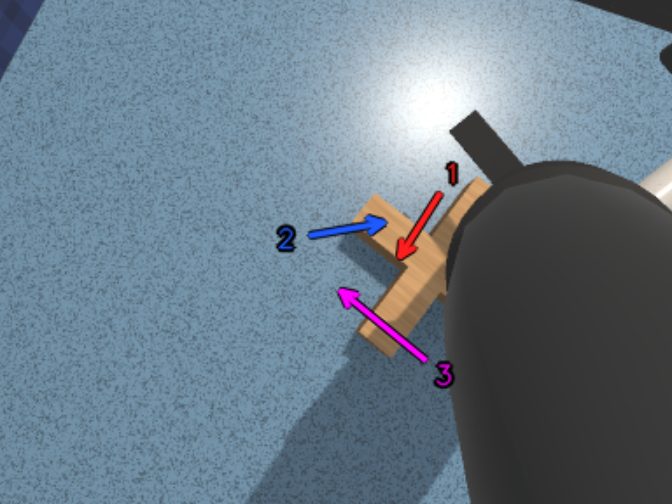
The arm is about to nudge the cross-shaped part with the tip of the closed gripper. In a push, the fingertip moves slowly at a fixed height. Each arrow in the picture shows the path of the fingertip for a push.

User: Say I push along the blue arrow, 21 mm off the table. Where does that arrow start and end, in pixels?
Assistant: From (310, 235) to (383, 222)

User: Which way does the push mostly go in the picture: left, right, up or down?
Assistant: right

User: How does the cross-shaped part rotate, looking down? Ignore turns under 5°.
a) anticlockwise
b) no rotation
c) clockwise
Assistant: c
